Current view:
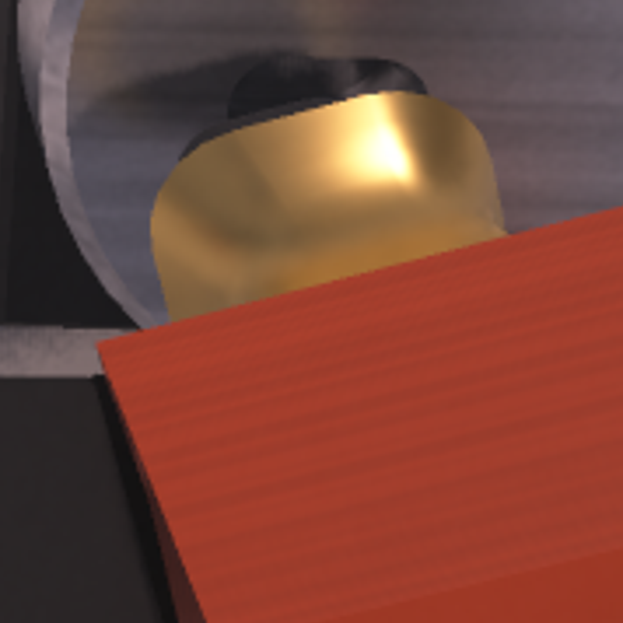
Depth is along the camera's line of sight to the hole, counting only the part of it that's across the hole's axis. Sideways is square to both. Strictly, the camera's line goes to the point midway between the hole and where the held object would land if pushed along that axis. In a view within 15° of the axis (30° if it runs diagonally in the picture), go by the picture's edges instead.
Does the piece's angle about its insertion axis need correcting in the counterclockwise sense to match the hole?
No.
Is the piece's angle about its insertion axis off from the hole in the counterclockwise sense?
Yes.
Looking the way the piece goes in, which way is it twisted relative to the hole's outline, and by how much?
Counterclockwise, 17°
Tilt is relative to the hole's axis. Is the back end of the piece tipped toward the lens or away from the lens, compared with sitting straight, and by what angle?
Away from the lens, 2°
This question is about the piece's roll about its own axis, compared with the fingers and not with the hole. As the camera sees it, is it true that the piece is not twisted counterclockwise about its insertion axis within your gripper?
No
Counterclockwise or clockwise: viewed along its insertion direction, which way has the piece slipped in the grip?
It has slipped counterclockwise in the grip.
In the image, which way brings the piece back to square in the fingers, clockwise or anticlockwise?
clockwise
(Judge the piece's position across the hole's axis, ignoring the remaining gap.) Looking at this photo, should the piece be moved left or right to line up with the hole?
It should be moved right.
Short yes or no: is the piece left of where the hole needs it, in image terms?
Yes
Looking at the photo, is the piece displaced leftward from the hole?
Yes
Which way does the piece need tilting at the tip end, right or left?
Right
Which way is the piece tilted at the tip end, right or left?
Left
